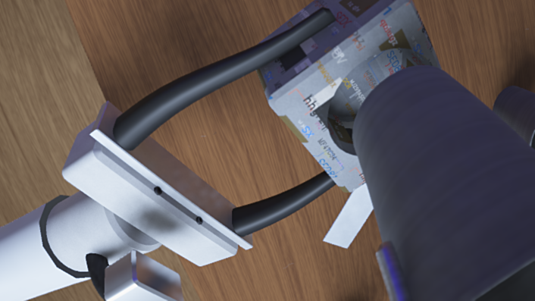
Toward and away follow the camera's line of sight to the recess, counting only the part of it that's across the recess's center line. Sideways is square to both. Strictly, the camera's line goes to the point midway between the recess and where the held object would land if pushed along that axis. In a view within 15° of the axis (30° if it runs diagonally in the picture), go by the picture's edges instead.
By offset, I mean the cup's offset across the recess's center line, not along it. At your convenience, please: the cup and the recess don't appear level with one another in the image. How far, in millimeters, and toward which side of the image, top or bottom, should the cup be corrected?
Toward the bottom, 4 mm

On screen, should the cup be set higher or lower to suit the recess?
lower

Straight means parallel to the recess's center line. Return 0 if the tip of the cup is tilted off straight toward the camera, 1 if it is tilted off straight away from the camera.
1

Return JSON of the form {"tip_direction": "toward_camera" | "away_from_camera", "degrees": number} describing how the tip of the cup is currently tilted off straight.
{"tip_direction": "away_from_camera", "degrees": 5}

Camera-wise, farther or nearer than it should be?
Nearer

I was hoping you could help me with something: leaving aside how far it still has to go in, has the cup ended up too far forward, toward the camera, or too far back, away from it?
forward
